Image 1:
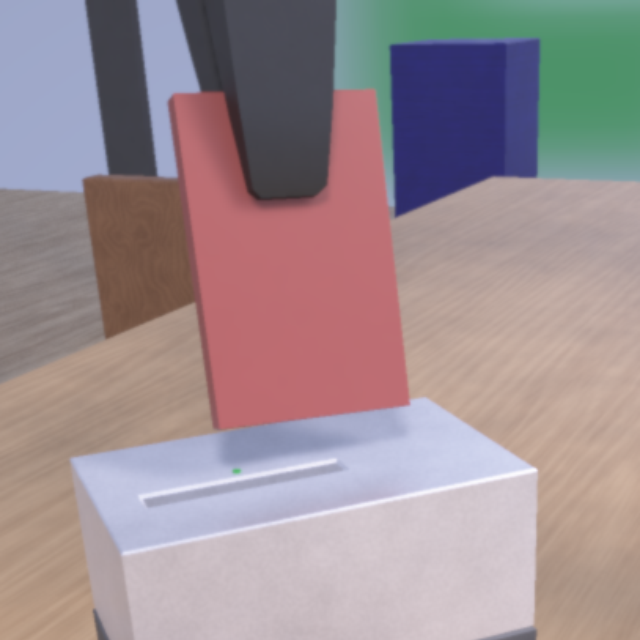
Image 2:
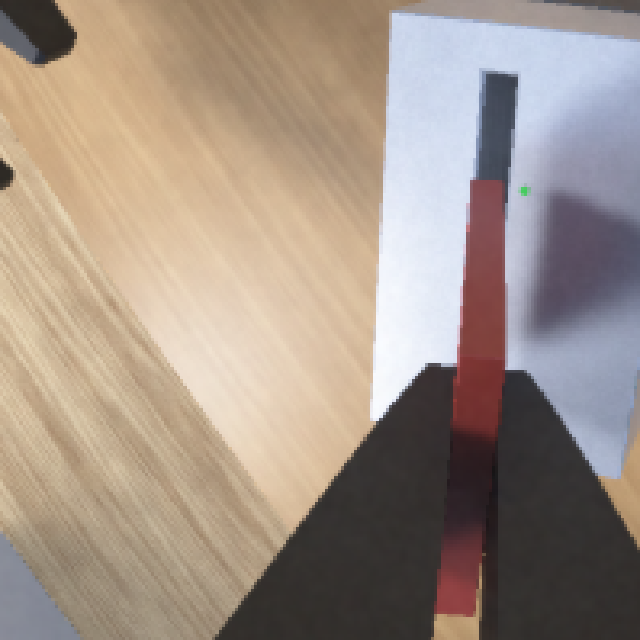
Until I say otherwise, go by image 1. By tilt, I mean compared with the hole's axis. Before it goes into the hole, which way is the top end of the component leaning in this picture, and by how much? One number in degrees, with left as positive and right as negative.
2.8°
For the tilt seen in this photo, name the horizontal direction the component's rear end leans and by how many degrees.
Left, 2.8°
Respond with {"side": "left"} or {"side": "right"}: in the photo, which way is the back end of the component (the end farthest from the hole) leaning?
{"side": "left"}
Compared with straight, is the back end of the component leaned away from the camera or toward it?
Away from the camera
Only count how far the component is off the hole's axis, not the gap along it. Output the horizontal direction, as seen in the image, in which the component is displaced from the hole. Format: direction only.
right
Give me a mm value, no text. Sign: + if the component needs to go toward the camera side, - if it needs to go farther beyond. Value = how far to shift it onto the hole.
7.1
